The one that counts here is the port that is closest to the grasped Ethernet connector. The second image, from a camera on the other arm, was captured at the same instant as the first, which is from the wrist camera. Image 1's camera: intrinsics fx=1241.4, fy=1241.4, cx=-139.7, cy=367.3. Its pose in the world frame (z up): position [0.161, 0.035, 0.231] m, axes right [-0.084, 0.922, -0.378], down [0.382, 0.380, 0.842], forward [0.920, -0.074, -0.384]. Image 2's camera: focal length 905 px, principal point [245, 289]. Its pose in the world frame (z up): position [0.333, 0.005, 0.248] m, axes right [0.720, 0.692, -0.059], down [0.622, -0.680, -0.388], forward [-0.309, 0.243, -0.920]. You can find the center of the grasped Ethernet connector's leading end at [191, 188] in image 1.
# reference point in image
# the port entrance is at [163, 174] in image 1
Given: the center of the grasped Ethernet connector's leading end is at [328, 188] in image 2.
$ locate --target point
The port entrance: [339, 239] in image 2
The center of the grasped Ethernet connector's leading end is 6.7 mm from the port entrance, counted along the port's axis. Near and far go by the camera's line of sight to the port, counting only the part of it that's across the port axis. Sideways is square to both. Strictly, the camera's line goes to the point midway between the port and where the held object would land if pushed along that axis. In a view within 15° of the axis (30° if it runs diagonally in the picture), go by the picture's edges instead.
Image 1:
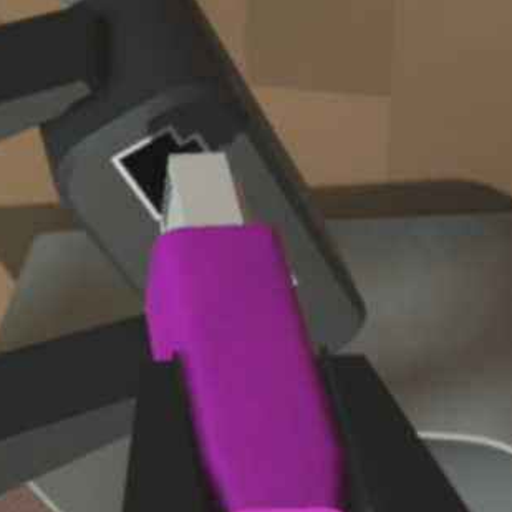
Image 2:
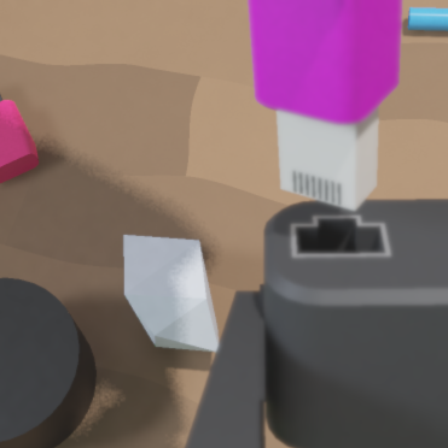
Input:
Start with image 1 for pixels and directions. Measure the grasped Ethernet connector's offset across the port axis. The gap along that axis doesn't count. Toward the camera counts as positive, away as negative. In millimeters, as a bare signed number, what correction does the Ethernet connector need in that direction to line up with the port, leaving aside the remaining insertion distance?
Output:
-2.1

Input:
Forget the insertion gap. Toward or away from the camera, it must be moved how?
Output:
Away from the camera

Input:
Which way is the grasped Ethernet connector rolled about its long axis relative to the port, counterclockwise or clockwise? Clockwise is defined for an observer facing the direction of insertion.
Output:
Clockwise

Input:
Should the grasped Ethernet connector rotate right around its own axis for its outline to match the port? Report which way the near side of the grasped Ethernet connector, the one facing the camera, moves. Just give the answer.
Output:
No

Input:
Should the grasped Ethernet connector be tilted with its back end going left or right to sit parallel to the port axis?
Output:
Right

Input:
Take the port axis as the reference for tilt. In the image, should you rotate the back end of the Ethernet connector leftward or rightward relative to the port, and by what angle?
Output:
Rightward, 5°

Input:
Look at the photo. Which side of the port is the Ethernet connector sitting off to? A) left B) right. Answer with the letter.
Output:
B

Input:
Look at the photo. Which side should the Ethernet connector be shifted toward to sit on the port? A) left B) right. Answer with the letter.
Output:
A
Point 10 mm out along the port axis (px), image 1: [182, 224]
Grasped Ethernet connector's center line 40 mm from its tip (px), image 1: [248, 436]
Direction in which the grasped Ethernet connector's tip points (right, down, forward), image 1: [0.03, -0.75, 0.66]
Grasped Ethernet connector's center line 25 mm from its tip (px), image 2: [326, 19]
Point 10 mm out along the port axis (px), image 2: [342, 177]
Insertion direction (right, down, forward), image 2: [0.02, 0.81, 0.58]
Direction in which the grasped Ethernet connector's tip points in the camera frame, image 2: [0.07, 0.76, 0.65]
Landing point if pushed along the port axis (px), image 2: [327, 229]
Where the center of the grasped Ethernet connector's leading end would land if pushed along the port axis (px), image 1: [178, 155]

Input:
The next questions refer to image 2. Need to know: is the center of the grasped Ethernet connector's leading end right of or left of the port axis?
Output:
Left

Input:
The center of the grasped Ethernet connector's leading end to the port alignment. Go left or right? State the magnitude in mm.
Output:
Right, 1.8 mm
